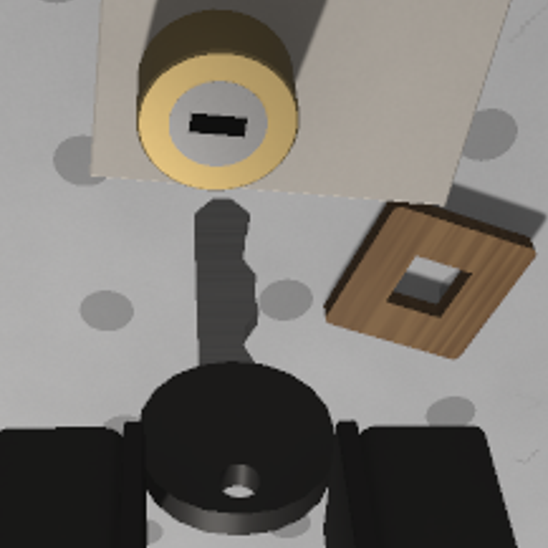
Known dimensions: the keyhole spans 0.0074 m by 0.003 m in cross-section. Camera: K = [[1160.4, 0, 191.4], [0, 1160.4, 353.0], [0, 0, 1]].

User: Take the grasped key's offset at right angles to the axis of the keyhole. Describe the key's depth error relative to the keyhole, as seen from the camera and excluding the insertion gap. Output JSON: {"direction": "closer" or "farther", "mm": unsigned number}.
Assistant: {"direction": "farther", "mm": 3}

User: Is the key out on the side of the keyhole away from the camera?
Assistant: Yes

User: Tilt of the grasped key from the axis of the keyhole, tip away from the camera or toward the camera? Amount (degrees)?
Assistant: Toward, 2°

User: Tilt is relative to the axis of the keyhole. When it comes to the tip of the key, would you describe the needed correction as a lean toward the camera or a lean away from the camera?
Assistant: Away

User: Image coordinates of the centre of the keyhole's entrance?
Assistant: (218, 124)

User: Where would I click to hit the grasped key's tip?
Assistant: (221, 205)

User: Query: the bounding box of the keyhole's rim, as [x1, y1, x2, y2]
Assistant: [188, 112, 247, 136]

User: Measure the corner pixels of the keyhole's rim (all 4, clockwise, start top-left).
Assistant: (191, 112), (247, 117), (244, 136), (188, 132)

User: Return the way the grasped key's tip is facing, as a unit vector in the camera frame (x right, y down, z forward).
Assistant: [-0.02, -0.72, 0.69]

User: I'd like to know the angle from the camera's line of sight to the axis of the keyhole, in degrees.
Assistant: 32°

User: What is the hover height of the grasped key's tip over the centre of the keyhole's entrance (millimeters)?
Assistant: 13 mm

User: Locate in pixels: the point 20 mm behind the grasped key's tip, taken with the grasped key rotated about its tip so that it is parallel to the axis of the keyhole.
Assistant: (227, 312)

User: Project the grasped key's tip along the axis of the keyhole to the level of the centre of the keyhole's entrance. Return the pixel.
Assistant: (217, 145)
